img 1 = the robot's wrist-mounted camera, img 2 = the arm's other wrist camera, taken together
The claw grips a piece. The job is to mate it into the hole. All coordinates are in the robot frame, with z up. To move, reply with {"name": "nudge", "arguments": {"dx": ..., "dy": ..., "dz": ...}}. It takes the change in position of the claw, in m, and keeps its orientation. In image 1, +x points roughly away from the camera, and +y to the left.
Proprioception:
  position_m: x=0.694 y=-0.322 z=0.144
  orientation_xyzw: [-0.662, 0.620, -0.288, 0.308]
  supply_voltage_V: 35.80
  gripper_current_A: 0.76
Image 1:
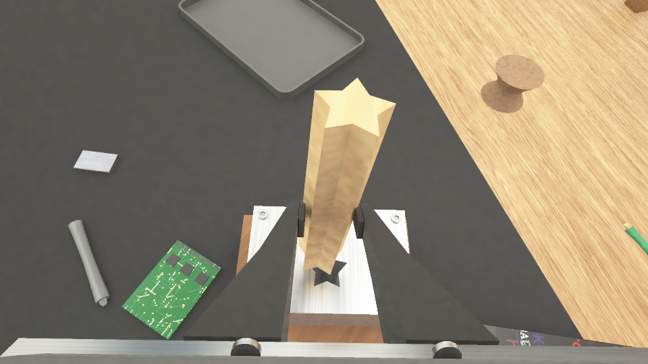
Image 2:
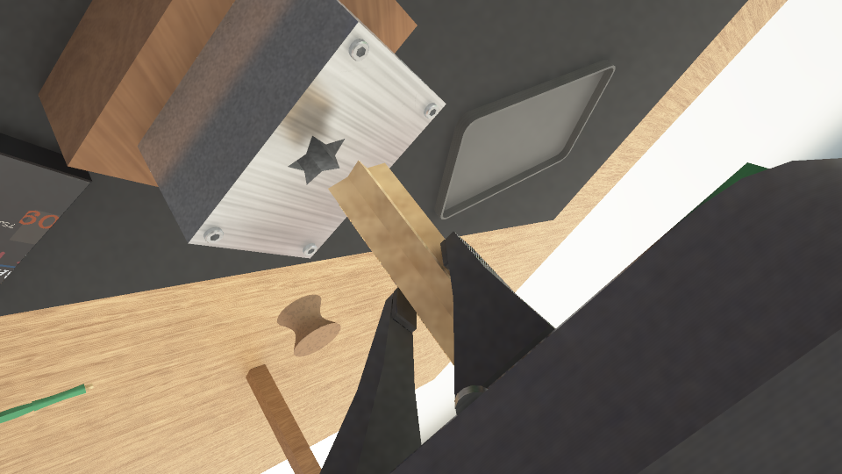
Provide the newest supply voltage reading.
35.80 V
